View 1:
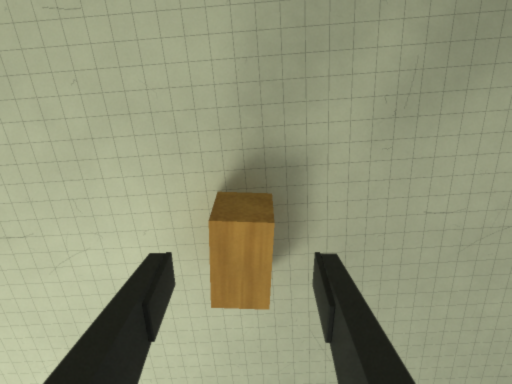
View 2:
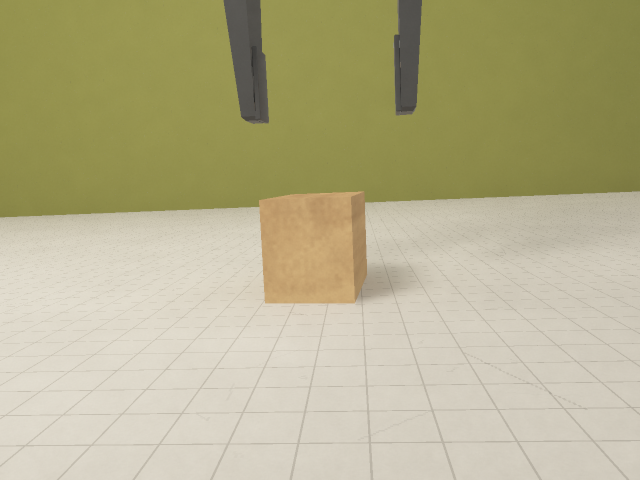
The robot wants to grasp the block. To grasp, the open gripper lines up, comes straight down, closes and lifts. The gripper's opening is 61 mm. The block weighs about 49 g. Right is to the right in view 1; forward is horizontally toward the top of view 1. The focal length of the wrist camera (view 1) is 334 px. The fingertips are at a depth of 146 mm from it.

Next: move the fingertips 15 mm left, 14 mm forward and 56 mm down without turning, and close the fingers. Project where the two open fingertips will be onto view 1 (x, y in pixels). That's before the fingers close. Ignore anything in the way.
[168, 189] and [274, 189]

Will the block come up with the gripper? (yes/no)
no
